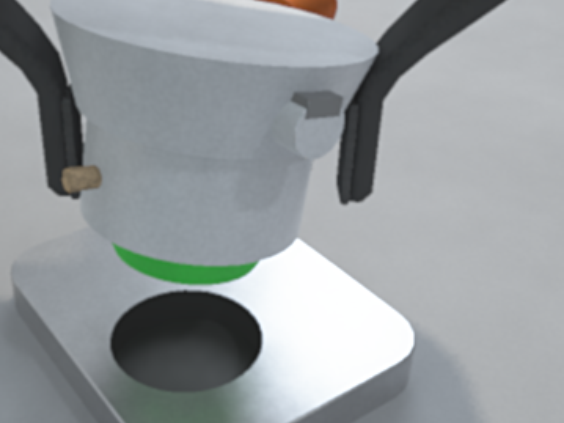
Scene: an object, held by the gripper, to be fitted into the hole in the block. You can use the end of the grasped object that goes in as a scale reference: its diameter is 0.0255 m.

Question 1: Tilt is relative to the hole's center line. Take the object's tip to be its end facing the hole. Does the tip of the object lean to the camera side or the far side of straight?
It leans to the camera side, by 7.3°.
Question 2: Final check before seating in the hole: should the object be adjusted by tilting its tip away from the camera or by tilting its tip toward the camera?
It should be adjusted by tilting its tip 7.3° away from the camera.
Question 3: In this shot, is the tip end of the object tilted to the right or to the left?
It's tilted to the left.
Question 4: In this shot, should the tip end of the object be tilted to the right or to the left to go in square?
It should be tilted to the right.
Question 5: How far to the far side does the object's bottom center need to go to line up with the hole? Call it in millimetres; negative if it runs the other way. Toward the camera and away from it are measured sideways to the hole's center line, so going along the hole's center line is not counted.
-6
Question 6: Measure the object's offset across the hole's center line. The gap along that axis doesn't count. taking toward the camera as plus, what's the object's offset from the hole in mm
-6 mm
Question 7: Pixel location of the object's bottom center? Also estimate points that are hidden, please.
(186, 248)
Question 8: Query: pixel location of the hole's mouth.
(187, 336)
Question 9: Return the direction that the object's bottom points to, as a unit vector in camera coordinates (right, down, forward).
[-0.14, 0.92, 0.36]
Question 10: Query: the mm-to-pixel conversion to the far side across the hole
4.0
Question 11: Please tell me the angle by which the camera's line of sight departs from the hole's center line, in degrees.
49.0
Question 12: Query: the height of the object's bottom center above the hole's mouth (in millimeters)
14
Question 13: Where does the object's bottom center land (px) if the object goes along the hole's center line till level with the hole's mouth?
(187, 312)
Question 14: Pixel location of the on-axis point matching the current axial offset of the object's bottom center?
(186, 271)
